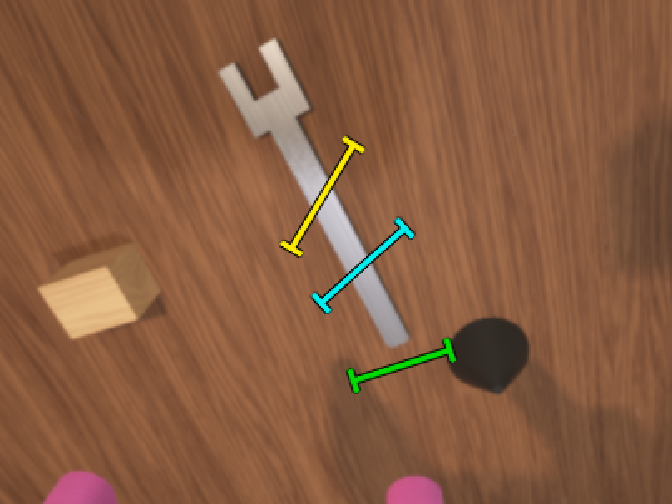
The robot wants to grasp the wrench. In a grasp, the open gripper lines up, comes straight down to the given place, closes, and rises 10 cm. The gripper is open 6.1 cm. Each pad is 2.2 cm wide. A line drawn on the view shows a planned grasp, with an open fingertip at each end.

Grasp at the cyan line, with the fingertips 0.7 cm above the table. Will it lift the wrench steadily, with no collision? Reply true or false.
false
